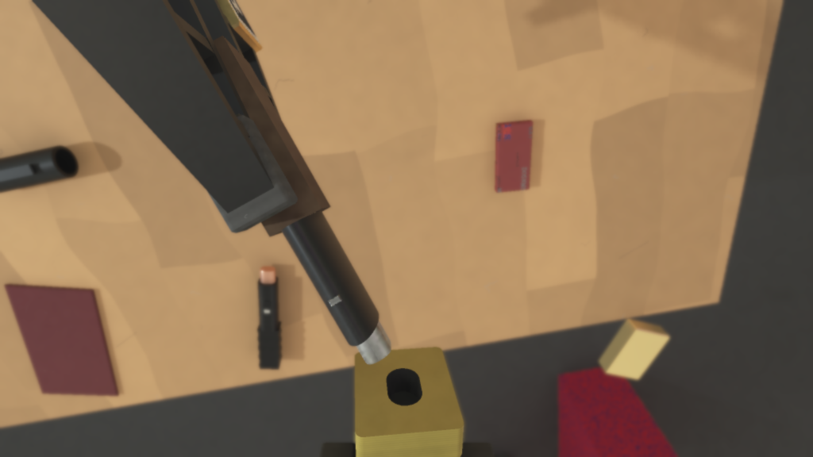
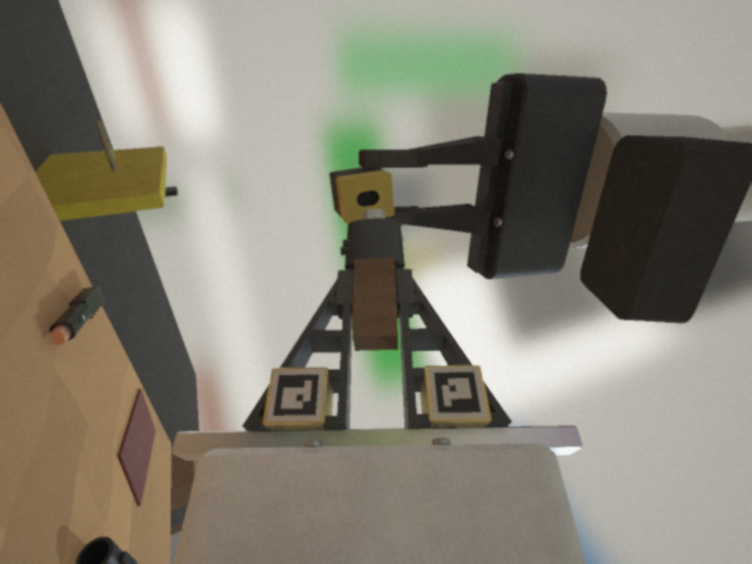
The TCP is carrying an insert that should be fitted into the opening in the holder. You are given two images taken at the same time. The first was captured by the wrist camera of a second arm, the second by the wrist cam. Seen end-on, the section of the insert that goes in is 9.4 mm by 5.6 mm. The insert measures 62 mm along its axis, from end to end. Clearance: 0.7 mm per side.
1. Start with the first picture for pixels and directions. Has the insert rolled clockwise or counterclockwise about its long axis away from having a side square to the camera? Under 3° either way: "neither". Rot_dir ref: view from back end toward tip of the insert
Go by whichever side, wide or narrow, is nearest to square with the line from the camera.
Clockwise
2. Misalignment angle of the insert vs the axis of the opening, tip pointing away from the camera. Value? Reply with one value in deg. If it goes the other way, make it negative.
-17
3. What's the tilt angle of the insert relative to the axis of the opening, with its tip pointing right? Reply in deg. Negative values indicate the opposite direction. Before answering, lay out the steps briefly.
Tip at x=379, y=352
30 mm back along its center line: x=301, y=218
If it were straight, that would be at x=375, y=207
The difference has a component of 80.4 px left
At about 5.62 px/mm, that's 80.4 / 5.62 = 14.3 mm
Its back end leans asin(14.3 / 30) = 28° that way, so its tip points right
Answer: +28
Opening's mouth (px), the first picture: x=403, y=385
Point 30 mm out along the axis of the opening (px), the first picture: x=404, y=251
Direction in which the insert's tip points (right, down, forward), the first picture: [0.48, 0.87, 0.09]
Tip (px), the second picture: x=373, y=213
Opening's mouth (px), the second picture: x=368, y=198
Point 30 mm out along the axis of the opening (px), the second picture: x=391, y=215
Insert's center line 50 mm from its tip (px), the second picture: x=375, y=312
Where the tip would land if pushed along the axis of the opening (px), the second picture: x=368, y=209
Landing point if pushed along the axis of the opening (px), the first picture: x=379, y=386
